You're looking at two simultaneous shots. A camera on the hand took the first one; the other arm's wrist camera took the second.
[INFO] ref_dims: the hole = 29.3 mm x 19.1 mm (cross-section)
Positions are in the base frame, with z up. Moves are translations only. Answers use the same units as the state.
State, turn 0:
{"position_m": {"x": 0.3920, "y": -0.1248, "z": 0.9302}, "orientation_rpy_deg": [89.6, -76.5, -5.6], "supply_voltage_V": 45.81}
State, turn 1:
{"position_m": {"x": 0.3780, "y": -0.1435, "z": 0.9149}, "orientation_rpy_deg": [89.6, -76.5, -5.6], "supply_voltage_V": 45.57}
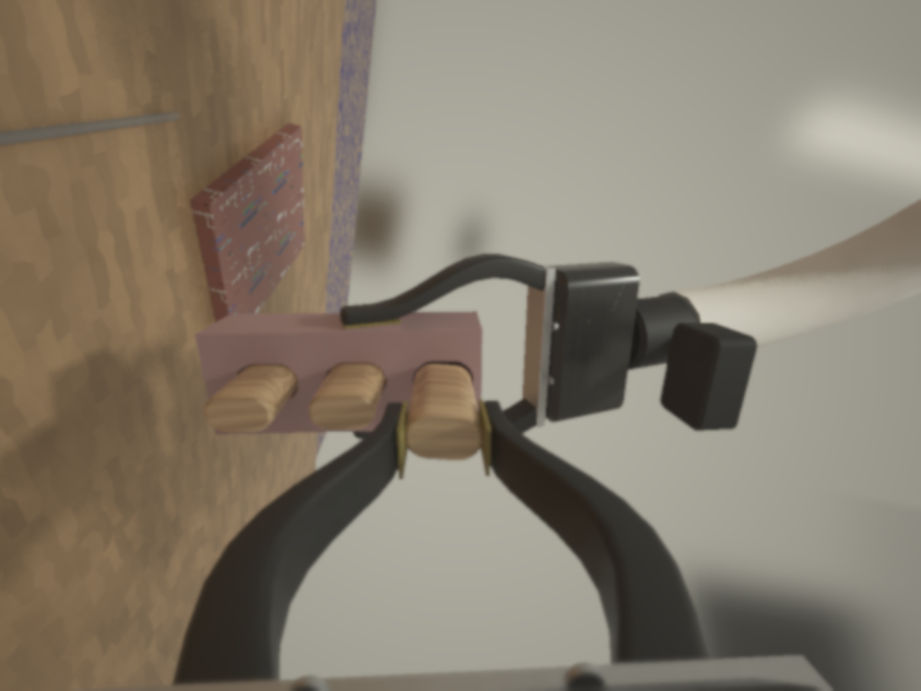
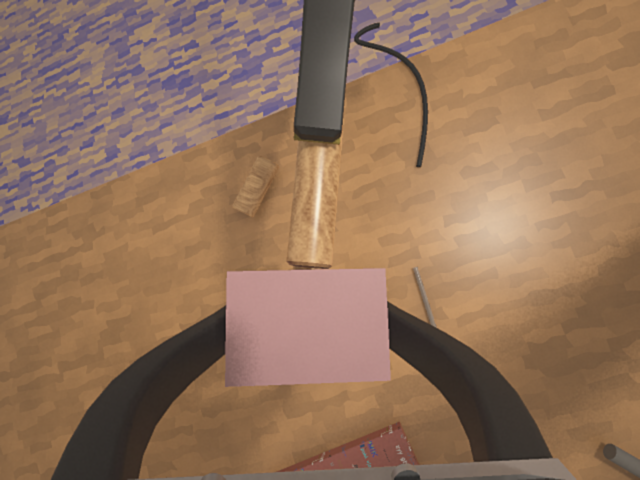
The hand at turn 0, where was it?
{"x": 0.3920, "y": -0.1248, "z": 0.9302}
